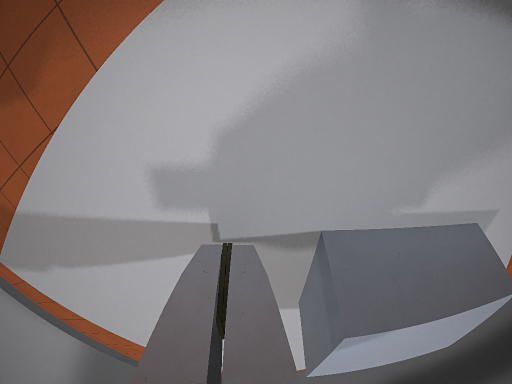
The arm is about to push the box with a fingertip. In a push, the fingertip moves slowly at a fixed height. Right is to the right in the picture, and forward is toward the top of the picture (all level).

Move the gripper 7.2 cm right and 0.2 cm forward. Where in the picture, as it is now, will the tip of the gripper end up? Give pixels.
(400, 244)

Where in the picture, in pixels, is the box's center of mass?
(403, 304)

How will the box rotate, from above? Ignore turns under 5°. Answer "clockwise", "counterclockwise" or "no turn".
clockwise
